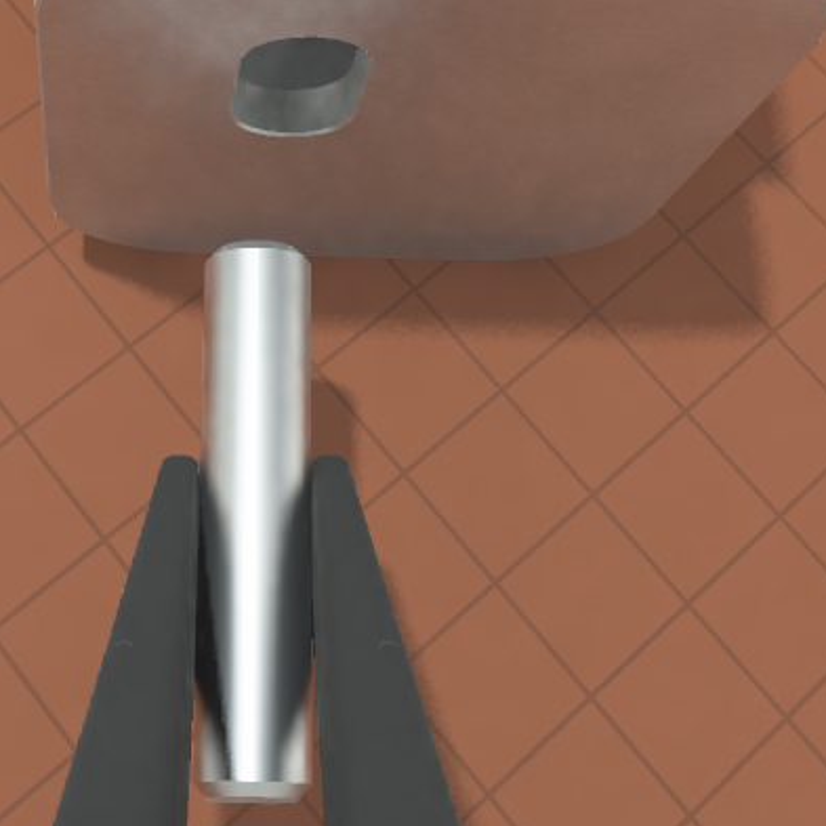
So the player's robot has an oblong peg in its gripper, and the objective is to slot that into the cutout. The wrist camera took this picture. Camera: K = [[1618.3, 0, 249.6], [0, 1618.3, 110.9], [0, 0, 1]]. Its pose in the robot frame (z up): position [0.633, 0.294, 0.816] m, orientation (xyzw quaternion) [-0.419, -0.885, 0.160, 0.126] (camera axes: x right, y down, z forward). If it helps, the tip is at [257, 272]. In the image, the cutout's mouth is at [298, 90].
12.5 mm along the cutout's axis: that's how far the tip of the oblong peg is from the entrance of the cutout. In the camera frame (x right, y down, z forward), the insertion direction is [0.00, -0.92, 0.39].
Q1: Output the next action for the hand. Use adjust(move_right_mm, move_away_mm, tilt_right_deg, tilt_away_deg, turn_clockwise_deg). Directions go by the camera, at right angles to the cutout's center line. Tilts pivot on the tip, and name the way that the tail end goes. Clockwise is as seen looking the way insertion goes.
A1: adjust(4.3, -19.1, 1, 2, 5)
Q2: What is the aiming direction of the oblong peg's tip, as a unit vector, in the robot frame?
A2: [-0.79, -0.61, -0.03]
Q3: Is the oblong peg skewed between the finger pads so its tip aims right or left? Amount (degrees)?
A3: right, 1°
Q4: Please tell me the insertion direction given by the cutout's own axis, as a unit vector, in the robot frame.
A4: [-0.79, -0.62, 0.00]
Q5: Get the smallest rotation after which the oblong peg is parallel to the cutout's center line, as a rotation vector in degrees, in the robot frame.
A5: [-1, 1, 1]
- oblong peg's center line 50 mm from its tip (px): [252, 787]
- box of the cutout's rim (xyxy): [232, 39, 370, 135]
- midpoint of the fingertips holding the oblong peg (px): [254, 519]
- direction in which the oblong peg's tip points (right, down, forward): [0.01, -0.91, 0.42]
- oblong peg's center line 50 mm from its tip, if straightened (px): [258, 787]
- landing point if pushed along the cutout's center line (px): [257, 161]
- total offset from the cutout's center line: 19.6 mm
